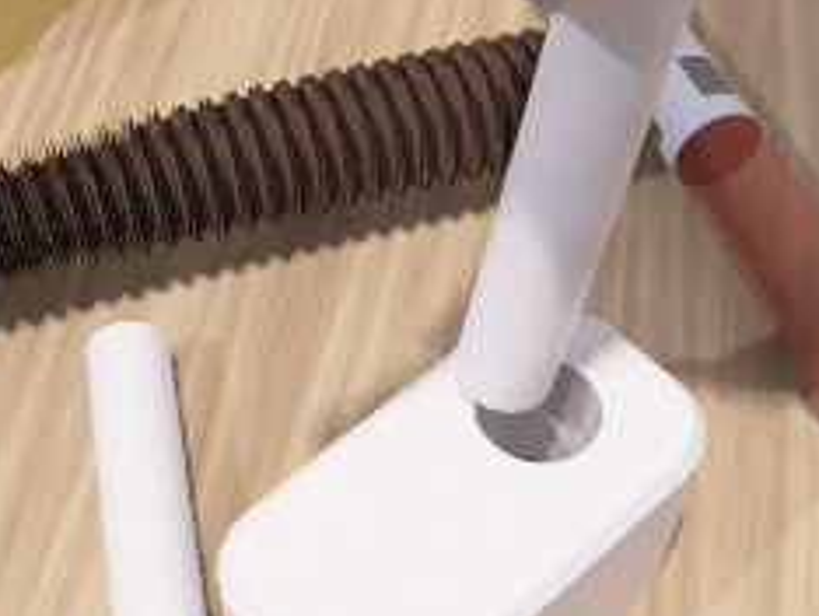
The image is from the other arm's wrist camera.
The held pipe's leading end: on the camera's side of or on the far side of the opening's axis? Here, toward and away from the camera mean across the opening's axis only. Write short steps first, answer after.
Bottom at (503, 372), opening at (538, 408)
Gap along the axis ≈ 0.9 mm
Pushed straight in, it lands at (502, 377)
Its miss has a component of 24.5 px away from the camera
Scale that way ≈ 7.45 px/mm
Offset = 24.5 / 7.45 = 3.3 mm
=> Far side
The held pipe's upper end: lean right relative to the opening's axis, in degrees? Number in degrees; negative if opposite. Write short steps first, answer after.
Bottom at (503, 372)
30 mm back along its center line: (569, 171)
If it were straight, that would be at (531, 180)
The difference has a component of 36.3 px right
At about 10.81 px/mm, that's 36.3 / 10.81 = 3.4 mm
Its upper end leans asin(3.4 / 30) = 7° that way, so its bottom points left
=> 7
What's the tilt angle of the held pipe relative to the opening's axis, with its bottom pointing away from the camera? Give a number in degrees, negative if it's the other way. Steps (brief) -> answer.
If it were straight, the held pipe would be seen about 37° from end-on
It's seen about 42° from end-on
Its upper end leans 42 - 37 = 5° away from the camera, so its bottom points towards the camera
=> -5
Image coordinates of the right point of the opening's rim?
(602, 420)
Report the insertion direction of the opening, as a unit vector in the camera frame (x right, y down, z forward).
[0.03, 0.46, 0.89]
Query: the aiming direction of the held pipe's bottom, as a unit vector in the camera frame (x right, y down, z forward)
[-0.09, 0.51, 0.86]
